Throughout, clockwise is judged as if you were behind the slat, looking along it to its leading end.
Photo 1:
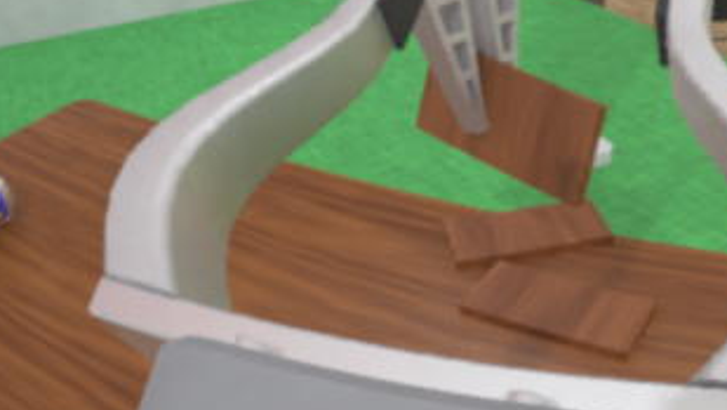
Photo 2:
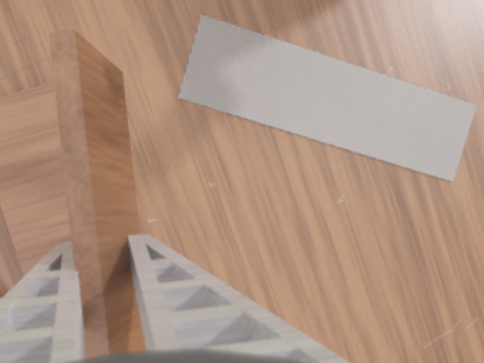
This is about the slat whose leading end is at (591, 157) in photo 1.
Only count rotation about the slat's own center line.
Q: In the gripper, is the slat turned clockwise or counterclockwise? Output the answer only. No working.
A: Counterclockwise
